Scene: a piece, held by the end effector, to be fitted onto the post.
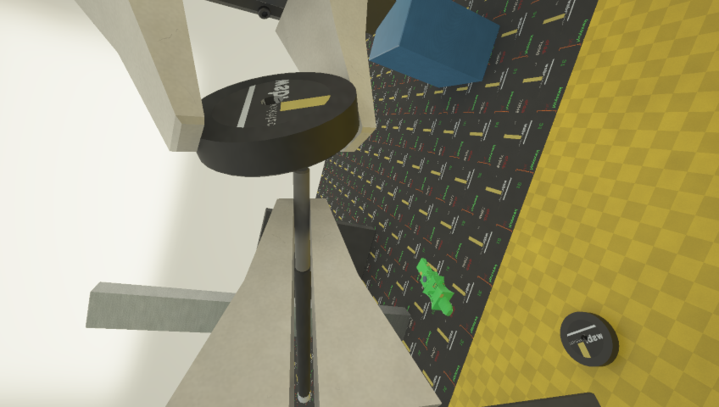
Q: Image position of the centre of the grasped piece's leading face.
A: [281, 132]
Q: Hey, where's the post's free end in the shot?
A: [301, 168]
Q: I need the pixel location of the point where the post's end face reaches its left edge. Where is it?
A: [294, 168]
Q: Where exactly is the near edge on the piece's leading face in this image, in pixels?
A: [281, 176]
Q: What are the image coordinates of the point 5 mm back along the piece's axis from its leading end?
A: [276, 116]
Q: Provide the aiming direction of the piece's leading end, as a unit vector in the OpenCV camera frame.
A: [0.09, 0.77, 0.64]
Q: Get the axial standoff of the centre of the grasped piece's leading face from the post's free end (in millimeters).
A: 13.3 mm
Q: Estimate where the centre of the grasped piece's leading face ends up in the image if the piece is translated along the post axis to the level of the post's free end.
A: [283, 174]
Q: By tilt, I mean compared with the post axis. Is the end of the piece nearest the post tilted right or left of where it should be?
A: right
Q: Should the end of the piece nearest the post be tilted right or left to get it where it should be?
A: left
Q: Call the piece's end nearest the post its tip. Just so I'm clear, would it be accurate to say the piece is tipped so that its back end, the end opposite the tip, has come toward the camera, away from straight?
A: Yes
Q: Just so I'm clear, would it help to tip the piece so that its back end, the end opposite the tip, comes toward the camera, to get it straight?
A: No
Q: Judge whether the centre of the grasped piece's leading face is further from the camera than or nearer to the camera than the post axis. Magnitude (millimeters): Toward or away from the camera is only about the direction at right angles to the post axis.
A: Nearer, 4.2 mm
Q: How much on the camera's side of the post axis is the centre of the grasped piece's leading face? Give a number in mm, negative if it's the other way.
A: 4.2
